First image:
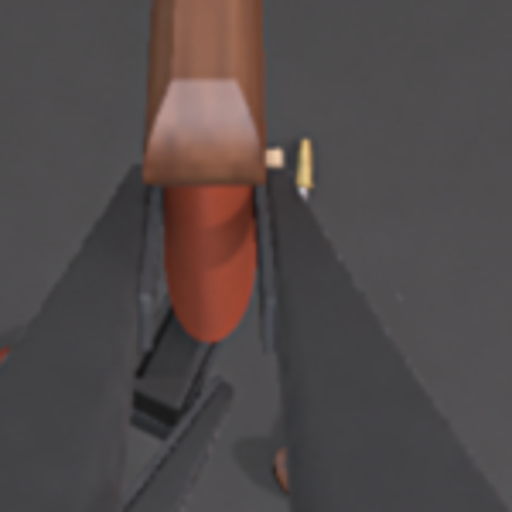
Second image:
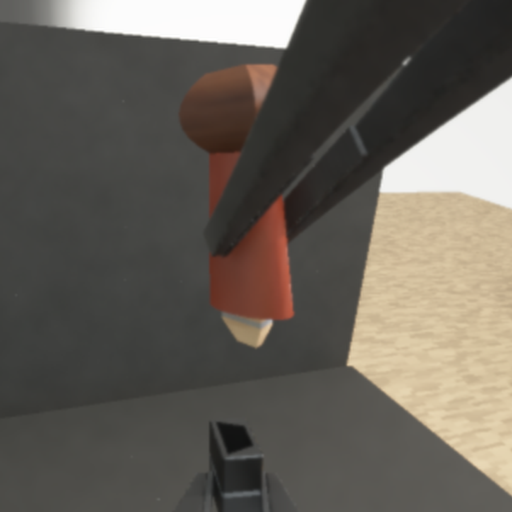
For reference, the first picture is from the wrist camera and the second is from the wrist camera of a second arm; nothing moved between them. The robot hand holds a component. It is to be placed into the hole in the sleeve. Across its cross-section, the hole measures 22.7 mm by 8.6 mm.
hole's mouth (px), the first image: (178,336)
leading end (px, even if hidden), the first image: (210,275)
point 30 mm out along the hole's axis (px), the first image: (184,270)
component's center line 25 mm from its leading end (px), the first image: (209,202)
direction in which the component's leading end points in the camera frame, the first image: [0.04, 0.64, 0.77]
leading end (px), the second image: (251,342)
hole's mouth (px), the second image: (235,436)
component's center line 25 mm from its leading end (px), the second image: (246,255)
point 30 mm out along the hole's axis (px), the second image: (237,341)
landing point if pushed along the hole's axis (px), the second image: (248,432)
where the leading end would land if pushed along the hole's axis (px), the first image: (202,337)

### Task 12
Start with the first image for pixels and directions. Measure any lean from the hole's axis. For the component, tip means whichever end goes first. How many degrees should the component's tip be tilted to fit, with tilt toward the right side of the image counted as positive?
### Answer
-4°

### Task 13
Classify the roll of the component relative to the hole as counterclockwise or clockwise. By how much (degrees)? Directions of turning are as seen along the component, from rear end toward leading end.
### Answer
counterclockwise, 24 degrees

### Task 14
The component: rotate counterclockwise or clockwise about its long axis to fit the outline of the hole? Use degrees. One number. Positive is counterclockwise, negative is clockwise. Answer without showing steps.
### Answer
-24

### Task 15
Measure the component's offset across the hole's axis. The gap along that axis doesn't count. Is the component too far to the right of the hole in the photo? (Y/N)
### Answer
Y

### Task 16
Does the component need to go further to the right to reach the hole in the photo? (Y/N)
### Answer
N

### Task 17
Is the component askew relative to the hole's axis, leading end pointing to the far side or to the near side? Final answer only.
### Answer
near side

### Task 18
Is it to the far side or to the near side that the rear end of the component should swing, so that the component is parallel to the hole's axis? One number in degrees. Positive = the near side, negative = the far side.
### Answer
+2
